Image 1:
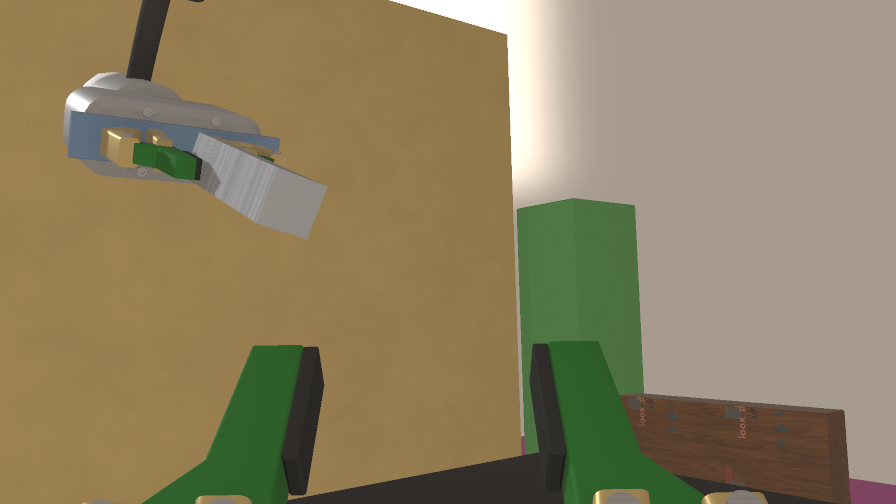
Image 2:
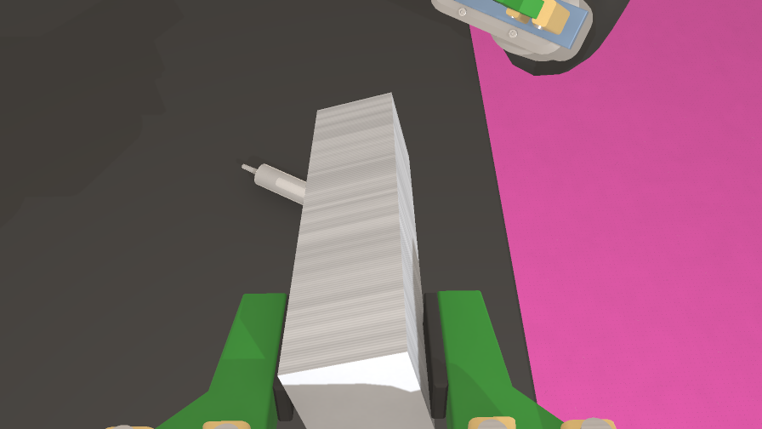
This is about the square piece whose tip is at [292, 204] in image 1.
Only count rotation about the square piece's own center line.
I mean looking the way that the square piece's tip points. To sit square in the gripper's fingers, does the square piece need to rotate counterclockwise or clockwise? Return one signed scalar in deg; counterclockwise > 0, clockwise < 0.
-14.1
